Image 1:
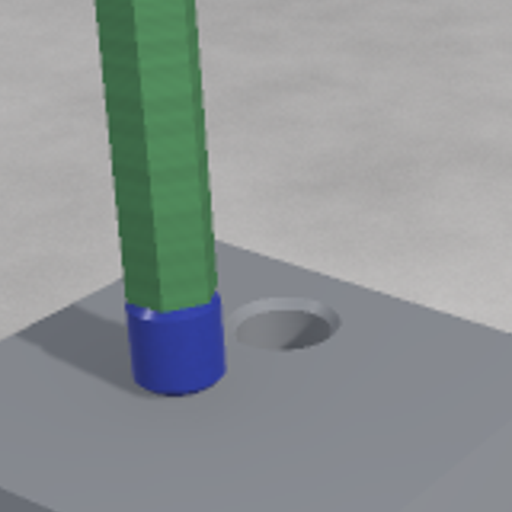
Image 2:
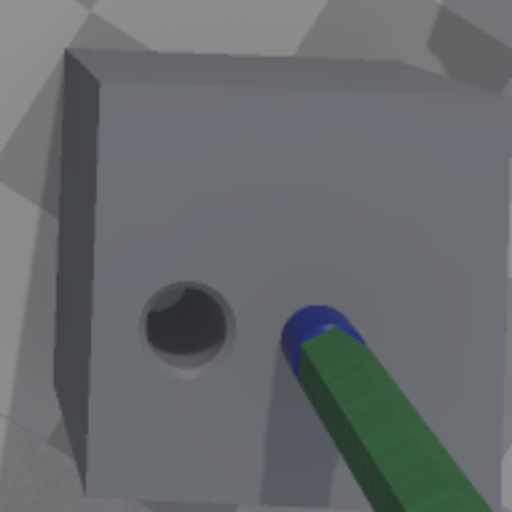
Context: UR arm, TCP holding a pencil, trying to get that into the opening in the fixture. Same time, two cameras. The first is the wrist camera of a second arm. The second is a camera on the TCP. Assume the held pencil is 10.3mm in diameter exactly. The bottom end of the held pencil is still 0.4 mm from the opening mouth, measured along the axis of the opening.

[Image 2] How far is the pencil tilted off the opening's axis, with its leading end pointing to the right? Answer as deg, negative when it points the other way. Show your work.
Leading end at (316, 339)
50 mm back along its center line: (415, 487)
If it were straight, that would be at (430, 462)
The difference has a component of 14.8 px to the left
At about 9.34 px/mm, that's 14.8 / 9.34 = 1.6 mm
Its tail end leans asin(1.6 / 50) = 2° that way, so its leading end points to the right
So: +2
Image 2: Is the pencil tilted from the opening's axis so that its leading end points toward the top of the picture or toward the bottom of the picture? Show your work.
Leading end at (316, 339)
50 mm back along its center line: (415, 487)
If it were straight, that would be at (430, 462)
The difference has a component of 25.3 px toward the bottom of the picture
At about 9.32 px/mm, that's 25.3 / 9.32 = 2.7 mm
Its tail end leans asin(2.7 / 50) = 3° that way, so its leading end points toward the top of the picture
So: Up
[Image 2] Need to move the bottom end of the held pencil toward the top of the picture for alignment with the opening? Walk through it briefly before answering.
Leading end at (316, 339), opening at (187, 330)
Gap along the axis ≈ 0.4 mm
Pushed straight in, it lands at (316, 338)
Its miss has a component of 7.9 px toward the bottom of the picture
Scale that way ≈ 7.23 px/mm
Offset = 7.9 / 7.23 = 1.1 mm
So: Yes
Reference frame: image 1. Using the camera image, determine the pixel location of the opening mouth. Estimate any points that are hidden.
(283, 322)
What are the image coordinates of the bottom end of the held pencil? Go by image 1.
(180, 379)
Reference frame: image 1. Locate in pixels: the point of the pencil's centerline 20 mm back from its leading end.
(164, 210)
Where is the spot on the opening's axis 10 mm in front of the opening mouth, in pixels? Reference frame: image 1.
(280, 246)
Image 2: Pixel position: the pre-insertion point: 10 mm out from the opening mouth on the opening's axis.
(199, 349)
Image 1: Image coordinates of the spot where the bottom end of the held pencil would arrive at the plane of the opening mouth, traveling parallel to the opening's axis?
(180, 382)
